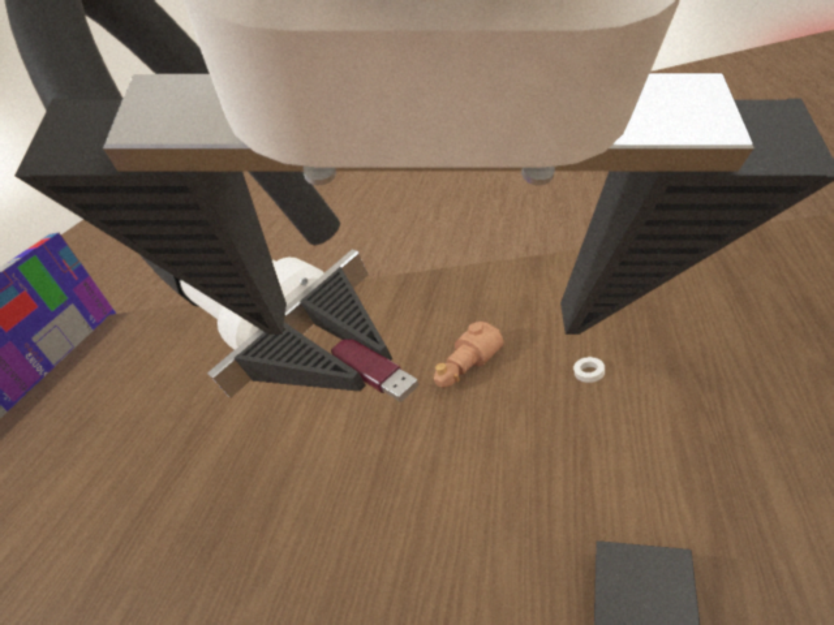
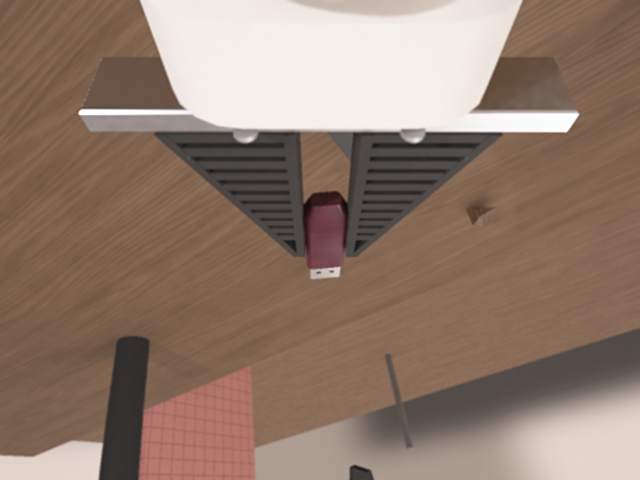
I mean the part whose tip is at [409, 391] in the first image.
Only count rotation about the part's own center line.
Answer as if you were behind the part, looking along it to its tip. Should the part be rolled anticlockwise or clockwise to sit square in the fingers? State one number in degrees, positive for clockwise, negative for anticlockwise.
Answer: 6
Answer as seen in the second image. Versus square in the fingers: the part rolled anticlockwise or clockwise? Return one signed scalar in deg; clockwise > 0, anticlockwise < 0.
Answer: -6
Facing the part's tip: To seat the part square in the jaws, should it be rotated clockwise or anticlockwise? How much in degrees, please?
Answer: 6° anticlockwise
